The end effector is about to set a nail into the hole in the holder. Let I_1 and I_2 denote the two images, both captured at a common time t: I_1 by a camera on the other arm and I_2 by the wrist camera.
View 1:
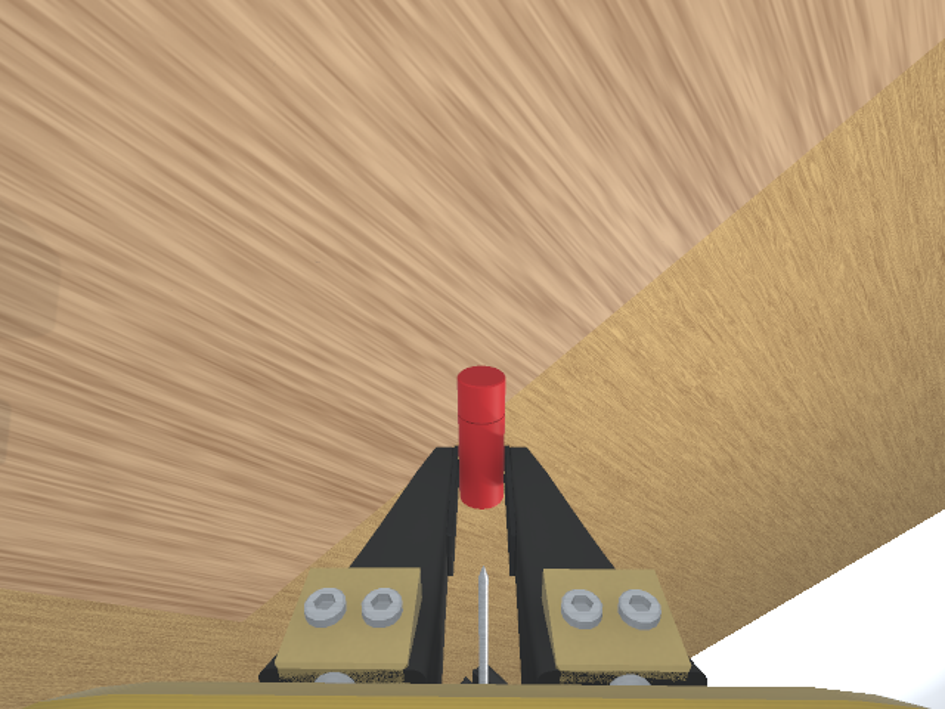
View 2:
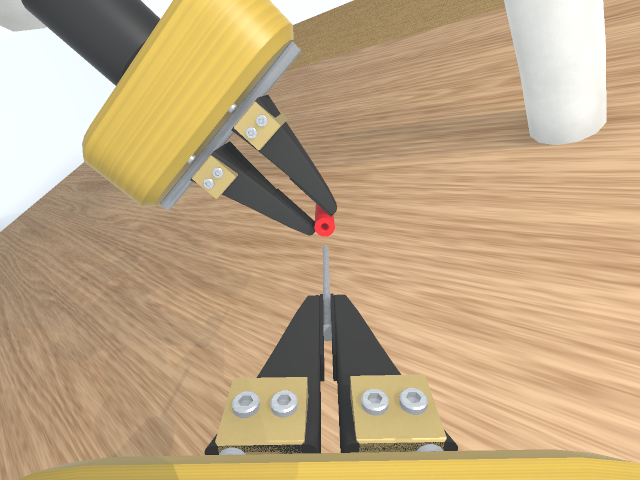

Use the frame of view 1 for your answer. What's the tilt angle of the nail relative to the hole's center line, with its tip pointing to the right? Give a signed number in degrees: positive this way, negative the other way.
0
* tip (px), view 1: (483, 566)
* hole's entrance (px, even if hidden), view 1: (481, 494)
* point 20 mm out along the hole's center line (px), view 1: (481, 551)
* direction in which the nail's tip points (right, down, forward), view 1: [-0.01, -0.91, -0.41]
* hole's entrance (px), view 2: (324, 227)
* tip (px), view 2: (325, 244)
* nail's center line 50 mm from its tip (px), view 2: (326, 298)
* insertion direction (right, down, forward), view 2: [0.00, -0.41, 0.91]
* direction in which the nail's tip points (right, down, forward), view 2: [0.00, -0.41, 0.91]
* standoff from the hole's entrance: 25 mm
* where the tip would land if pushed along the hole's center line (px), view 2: (324, 226)
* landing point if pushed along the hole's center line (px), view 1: (483, 495)
